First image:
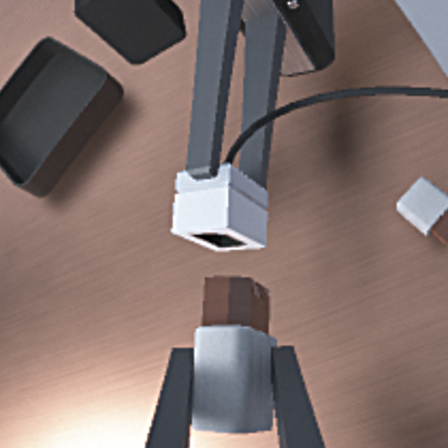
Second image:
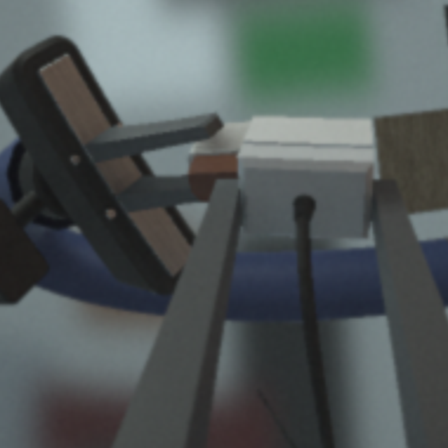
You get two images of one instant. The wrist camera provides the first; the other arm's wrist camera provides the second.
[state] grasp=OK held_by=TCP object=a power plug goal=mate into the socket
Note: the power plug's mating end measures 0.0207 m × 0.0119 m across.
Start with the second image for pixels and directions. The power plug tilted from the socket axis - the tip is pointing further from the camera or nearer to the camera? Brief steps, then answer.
Tip at [219, 187]
30 mm back along its center line: [230, 149]
If it were straight, that would be at [236, 146]
The difference has a component of 4.3 px further from the camera
At about 2.23 px/mm, that's 4.3 / 2.23 = 1.9 mm
Its rear end leans asin(1.9 / 30) = 4° that way, so its tip points nearer to the camera
=> Nearer
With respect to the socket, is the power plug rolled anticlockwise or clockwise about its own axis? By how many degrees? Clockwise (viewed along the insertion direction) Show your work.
Across its tip, its midline runs from [190, 188] to [250, 185]
Matched to the socket, that would run from [189, 186] to [250, 188]
So it's rolled about 5° clockwise
=> 5 degrees clockwise
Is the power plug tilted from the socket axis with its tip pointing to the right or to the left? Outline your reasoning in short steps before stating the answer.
Tip at [219, 187]
30 mm back along its center line: [230, 149]
If it were straight, that would be at [236, 146]
The difference has a component of 5.1 px to the left
At about 2.59 px/mm, that's 5.1 / 2.59 = 2.0 mm
Its rear end leans asin(2.0 / 30) = 4° that way, so its tip points to the right
=> Right
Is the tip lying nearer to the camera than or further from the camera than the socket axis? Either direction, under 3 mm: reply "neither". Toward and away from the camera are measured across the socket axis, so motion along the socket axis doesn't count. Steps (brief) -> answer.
The second image: tip at [219, 187], socket at [311, 155]
The first image: tip at [241, 285], socket at [221, 240]
Let g be the gap along the axis, d the offset away from the second image's camera, and s the offset to the right in the second image
s ≈ -23.5 mm
In the second image it looks -15.4 mm out along the axis: 0.49 g - 0.86 d - 0.14 s = -15.4
In the first image it looks 12.0 mm out along the axis: 0.97 g - 0.17 d + 0.16 s = 12.0
Solving: g = 22.3 mm, d = 34.4 mm
=> Further
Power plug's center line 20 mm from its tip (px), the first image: [237, 357]
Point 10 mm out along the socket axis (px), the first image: [219, 267]
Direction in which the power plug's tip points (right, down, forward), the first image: [0.05, -0.94, 0.33]
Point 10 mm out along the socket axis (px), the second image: [313, 138]
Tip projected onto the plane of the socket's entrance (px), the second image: [204, 225]
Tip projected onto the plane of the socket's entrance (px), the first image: [244, 208]
